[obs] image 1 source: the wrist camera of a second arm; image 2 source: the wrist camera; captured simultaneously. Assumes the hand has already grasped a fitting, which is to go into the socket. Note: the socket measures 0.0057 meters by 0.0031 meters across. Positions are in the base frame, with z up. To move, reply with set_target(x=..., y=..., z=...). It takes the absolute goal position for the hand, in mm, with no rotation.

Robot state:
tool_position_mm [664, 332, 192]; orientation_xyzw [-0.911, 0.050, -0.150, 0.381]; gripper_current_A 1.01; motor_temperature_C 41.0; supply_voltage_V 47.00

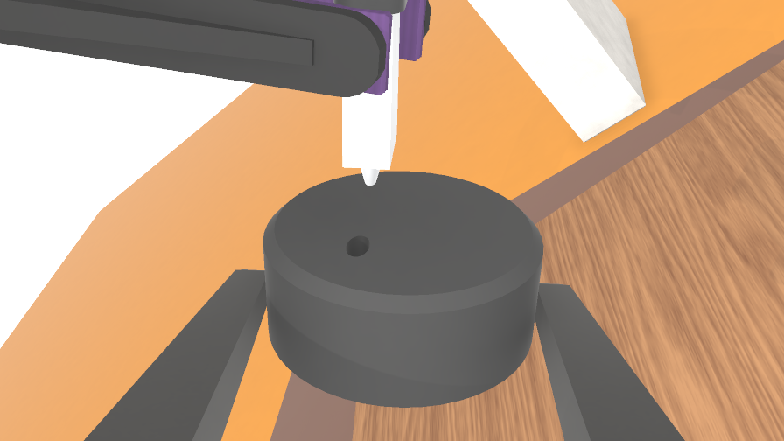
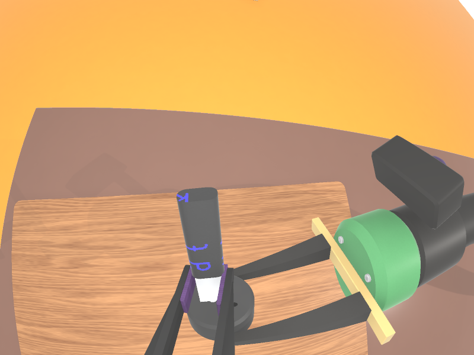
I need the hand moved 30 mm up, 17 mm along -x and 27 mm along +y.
set_target(x=647, y=359, z=222)
